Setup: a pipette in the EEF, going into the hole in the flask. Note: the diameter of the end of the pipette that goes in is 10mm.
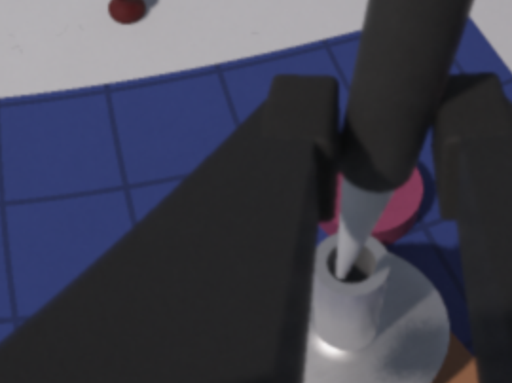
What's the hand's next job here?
Tilt the pipette's back end 5° left, pivoting on its lower end. Move the pipette 2.1 mm right and 9.2 mm away from the camera. Then guide it straight in.
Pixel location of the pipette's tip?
(340, 274)
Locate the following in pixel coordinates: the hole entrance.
(351, 262)
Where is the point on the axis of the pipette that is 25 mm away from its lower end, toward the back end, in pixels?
(355, 228)
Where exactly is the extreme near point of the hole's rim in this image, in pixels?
(350, 283)
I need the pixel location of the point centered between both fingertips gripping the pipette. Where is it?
(385, 115)
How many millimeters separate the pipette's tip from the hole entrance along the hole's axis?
14.1 mm
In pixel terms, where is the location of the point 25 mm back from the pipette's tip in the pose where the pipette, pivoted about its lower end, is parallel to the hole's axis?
(343, 227)
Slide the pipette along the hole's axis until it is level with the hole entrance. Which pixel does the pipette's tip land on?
(339, 296)
